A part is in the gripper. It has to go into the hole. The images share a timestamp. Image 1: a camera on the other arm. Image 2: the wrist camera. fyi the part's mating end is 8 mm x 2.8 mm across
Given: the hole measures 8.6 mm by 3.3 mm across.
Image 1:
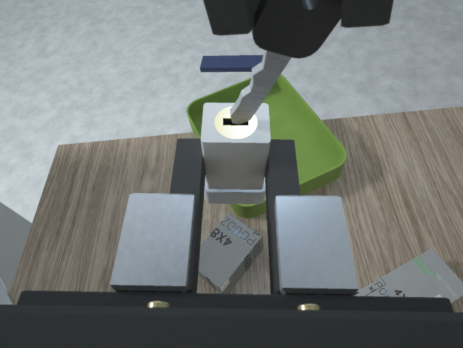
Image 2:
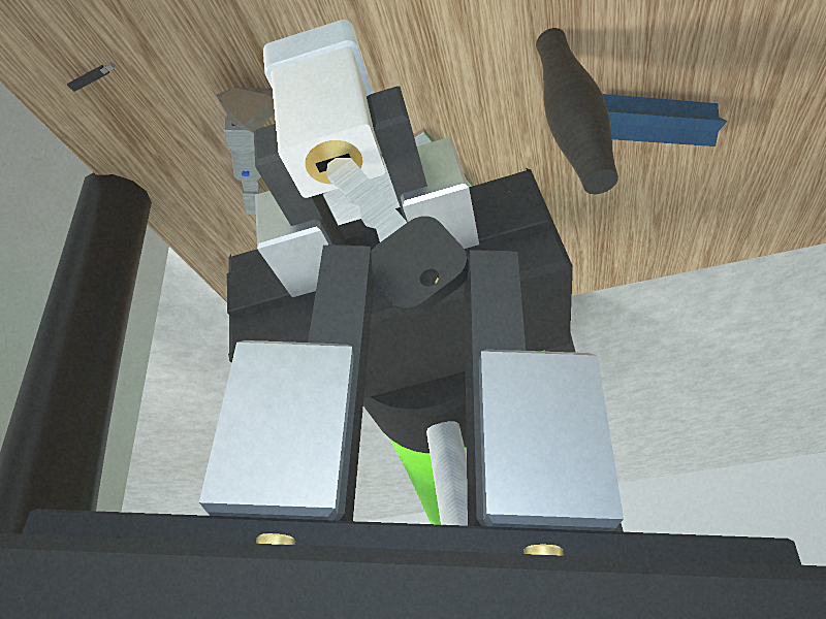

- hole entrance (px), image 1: [235, 121]
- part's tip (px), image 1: [235, 120]
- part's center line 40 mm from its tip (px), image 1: [299, 12]
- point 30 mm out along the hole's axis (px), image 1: [236, 42]
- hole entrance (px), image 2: [334, 163]
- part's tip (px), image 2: [333, 164]
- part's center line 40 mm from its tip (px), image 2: [421, 269]
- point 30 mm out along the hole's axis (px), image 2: [350, 259]
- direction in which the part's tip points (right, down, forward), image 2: [-0.52, -0.67, 0.52]
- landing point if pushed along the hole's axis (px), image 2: [333, 162]
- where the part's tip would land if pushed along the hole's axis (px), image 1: [235, 121]
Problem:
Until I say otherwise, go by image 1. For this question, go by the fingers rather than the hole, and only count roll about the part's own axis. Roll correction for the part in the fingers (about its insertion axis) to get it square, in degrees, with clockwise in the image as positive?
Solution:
21.2°
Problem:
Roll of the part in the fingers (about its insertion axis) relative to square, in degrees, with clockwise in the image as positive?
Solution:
-21.2°
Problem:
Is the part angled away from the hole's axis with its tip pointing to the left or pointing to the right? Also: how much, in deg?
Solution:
left, 21.3 degrees
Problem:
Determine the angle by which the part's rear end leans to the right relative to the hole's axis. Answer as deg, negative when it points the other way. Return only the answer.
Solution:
21.3
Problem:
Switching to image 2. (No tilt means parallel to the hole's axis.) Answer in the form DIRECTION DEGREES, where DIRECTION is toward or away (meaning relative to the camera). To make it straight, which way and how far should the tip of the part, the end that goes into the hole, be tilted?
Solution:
toward 4.7
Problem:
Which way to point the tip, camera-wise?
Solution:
Toward the camera.
